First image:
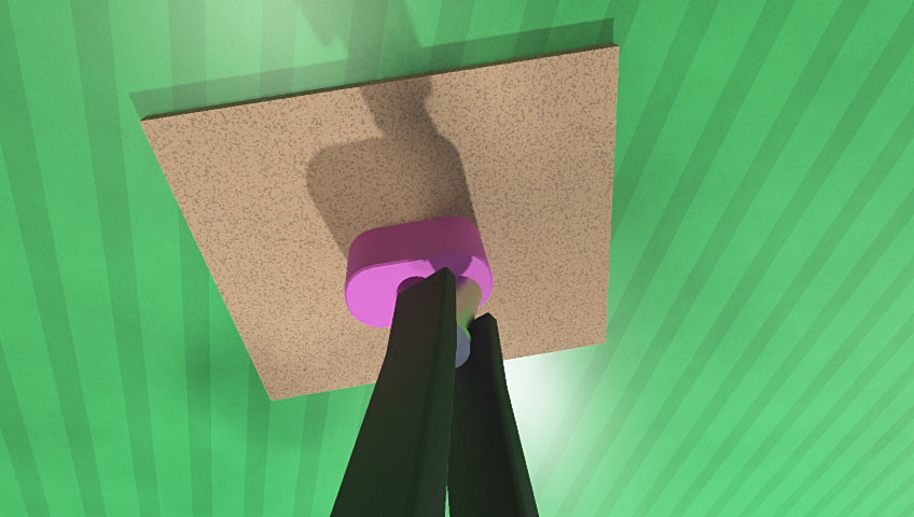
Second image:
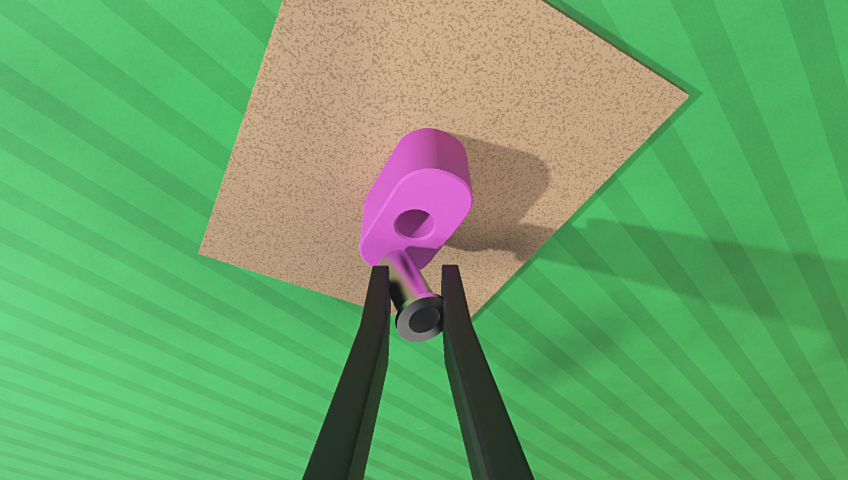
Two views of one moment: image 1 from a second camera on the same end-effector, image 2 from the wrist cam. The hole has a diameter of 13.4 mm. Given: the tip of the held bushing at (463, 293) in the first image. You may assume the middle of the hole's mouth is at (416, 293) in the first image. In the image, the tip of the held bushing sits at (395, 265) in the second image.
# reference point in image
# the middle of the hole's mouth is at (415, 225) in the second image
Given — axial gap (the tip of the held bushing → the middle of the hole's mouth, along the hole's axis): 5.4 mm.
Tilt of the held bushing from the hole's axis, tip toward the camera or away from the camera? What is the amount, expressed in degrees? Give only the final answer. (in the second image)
Away, 12 degrees
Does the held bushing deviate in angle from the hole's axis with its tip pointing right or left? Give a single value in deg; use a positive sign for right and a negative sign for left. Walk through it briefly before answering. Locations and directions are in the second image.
Tip at (395, 265)
30 mm back along its center line: (423, 317)
If it were straight, that would be at (393, 334)
The difference has a component of 29.2 px right
At about 3.2 px/mm, that's 29.2 / 3.2 = 9.1 mm
Its back end leans asin(9.1 / 30) = 18° that way, so its tip points left
=> -18
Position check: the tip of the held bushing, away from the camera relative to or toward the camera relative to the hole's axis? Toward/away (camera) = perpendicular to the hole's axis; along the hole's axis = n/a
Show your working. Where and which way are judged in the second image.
The second image: tip at (395, 265), hole at (415, 225)
The first image: tip at (463, 293), hole at (416, 293)
Let g be the gap along the axis, d the offset away from the second image's camera, and s the offset to the right in the second image
s ≈ -6.7 mm
In the second image it looks 14.3 mm out along the axis: 0.67 g + 0.75 d + 0.02 s = 14.3
In the first image it looks 1.5 mm out along the axis: 0.6 g - 0.43 d - 0.67 s = 1.5
Solving: g = 5.4 mm, d = 14.4 mm
=> Away
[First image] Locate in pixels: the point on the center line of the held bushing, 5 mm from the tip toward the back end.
(460, 300)
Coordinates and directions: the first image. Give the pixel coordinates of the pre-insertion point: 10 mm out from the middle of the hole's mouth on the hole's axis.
(417, 311)
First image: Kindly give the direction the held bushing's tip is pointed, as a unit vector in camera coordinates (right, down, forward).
[0.23, -0.41, 0.88]
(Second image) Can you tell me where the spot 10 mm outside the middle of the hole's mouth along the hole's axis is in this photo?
(415, 245)
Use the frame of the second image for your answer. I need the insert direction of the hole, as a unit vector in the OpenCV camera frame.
[-0.02, -0.69, 0.73]
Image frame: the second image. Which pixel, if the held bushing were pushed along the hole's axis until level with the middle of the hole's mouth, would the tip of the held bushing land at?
(396, 254)
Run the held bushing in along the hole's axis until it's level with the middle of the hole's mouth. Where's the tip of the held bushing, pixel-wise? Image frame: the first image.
(461, 284)
